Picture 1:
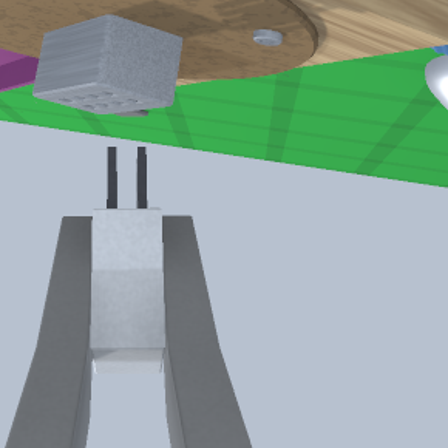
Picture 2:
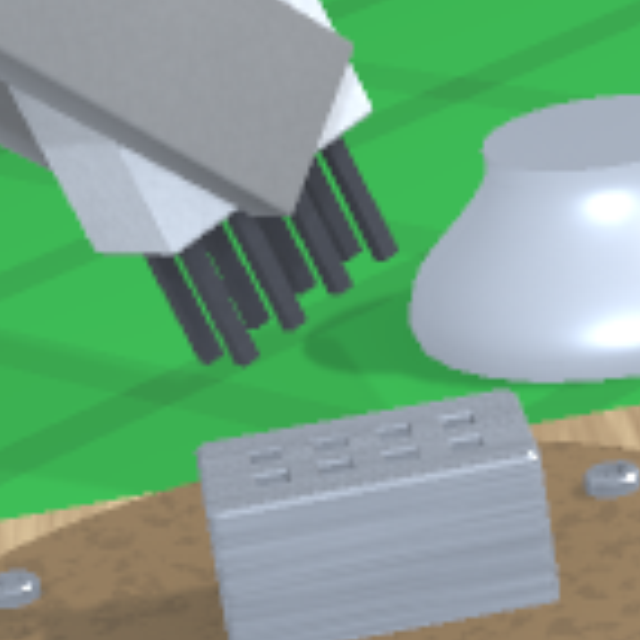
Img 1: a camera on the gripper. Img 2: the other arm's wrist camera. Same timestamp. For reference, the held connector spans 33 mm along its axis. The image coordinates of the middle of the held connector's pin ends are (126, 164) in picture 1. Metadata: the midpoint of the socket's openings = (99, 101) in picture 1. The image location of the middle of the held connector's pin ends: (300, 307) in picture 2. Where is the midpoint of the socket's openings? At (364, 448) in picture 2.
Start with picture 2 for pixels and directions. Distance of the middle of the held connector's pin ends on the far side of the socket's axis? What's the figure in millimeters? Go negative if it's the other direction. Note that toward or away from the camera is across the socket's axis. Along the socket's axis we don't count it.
6.0
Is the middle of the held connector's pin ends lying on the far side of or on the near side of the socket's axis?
far side
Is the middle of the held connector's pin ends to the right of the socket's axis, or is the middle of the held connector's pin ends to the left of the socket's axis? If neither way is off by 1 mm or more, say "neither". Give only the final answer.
left
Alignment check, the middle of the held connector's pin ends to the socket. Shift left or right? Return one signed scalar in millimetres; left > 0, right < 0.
-3.1
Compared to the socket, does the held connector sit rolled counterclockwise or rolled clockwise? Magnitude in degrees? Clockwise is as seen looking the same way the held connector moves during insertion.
33° counterclockwise
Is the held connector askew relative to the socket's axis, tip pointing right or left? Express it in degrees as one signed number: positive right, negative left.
17
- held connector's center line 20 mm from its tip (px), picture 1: (127, 280)
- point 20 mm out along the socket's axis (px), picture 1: (79, 213)
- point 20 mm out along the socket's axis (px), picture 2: (325, 206)
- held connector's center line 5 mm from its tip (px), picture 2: (272, 252)
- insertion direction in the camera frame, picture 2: [0.12, 0.93, 0.36]
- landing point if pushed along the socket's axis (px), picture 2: (320, 428)
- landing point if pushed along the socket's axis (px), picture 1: (136, 107)
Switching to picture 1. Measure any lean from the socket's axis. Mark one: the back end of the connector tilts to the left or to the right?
right
